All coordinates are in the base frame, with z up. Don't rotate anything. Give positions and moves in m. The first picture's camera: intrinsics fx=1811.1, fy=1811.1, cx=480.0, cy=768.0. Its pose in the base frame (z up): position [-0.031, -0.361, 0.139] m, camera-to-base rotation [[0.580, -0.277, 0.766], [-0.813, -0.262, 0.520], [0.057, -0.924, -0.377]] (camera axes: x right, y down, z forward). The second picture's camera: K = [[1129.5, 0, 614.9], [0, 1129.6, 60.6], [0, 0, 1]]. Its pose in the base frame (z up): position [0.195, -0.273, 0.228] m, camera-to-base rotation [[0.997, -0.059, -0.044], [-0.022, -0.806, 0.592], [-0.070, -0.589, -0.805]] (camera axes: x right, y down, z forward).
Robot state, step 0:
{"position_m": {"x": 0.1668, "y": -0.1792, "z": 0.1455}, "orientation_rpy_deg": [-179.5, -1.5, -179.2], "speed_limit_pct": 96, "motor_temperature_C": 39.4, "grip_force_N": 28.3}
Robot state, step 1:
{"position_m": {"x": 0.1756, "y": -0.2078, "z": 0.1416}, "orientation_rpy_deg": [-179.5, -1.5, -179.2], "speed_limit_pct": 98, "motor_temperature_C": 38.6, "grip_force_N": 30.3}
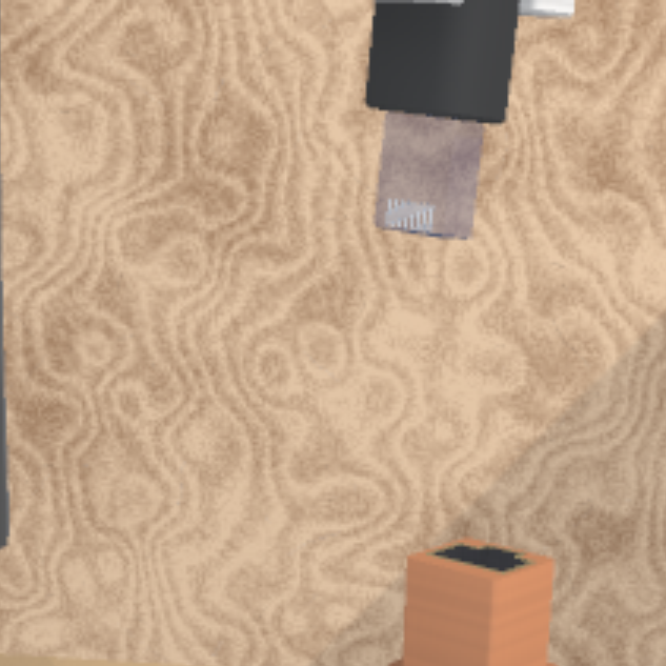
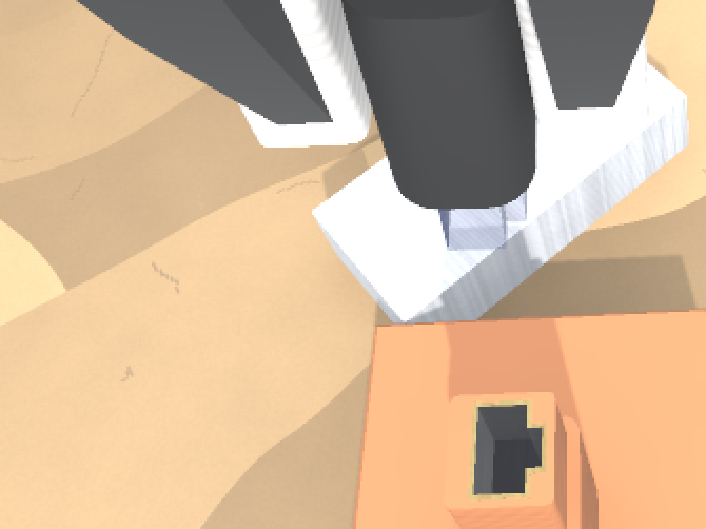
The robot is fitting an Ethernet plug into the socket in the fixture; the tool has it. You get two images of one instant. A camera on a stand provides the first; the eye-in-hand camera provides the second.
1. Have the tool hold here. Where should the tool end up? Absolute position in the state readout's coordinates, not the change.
{"x": 0.1756, "y": -0.2078, "z": 0.1416}

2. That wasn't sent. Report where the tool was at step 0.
{"x": 0.1668, "y": -0.1792, "z": 0.1455}

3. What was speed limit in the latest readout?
98%
